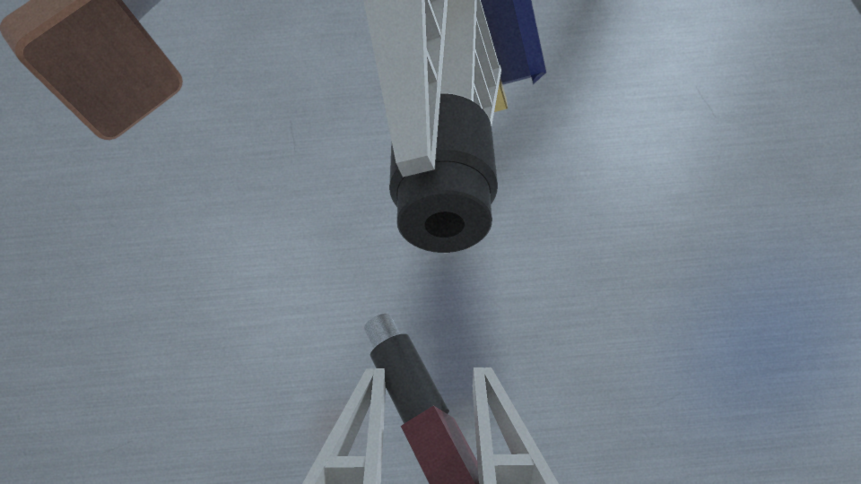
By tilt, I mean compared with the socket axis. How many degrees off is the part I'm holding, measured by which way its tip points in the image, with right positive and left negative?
-27.5°
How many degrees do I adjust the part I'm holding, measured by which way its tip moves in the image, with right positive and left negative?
27.5°
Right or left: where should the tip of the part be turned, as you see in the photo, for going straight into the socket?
right
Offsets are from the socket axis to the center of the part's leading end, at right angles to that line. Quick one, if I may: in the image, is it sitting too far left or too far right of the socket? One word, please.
left
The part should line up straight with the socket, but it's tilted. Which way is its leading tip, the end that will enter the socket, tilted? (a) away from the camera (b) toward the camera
b
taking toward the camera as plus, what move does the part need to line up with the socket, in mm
+28 mm
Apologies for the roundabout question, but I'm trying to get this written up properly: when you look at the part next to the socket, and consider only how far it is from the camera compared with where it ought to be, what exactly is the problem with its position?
It's too far from the camera
